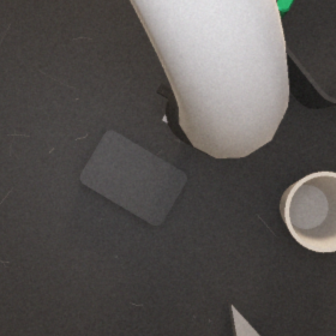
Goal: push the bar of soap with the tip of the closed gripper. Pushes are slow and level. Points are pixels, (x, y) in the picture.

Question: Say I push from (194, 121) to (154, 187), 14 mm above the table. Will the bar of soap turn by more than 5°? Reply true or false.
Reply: true
